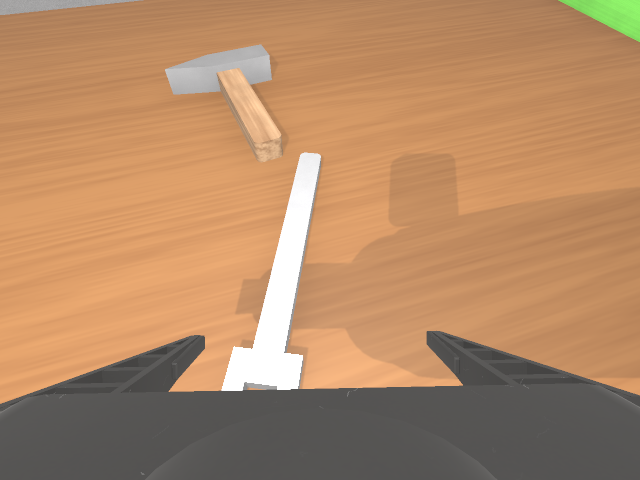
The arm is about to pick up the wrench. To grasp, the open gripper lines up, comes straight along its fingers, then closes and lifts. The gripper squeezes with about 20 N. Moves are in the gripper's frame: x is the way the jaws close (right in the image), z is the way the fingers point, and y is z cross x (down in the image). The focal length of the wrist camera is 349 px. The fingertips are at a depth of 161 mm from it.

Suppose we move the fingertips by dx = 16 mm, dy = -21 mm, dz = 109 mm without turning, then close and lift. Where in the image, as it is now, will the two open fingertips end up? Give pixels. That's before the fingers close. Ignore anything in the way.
[269, 266] and [401, 264]

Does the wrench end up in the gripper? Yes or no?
Yes

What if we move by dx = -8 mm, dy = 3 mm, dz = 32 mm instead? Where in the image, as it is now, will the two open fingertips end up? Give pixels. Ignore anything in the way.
[209, 327] and [394, 323]

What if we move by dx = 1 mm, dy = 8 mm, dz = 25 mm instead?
[222, 339] and [412, 336]
